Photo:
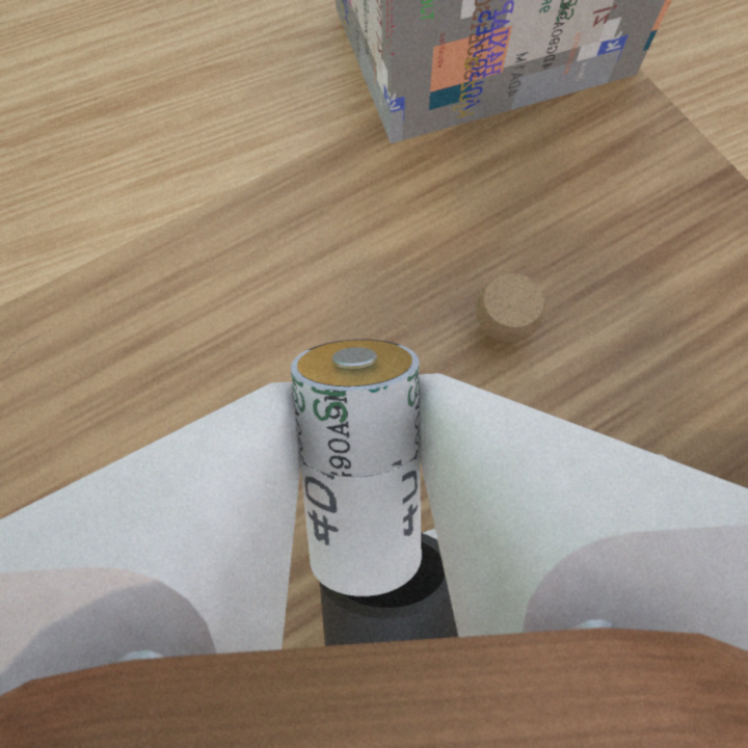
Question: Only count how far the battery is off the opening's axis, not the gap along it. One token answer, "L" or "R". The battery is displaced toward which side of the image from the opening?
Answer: L

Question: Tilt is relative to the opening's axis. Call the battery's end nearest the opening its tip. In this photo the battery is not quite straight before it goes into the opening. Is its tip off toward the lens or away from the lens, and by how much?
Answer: Away from the lens, 4°

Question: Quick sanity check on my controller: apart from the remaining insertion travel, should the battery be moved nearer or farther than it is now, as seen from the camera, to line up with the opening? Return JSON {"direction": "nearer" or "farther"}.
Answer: {"direction": "farther"}

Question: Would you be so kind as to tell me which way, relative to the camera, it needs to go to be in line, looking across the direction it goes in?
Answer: Away from the camera
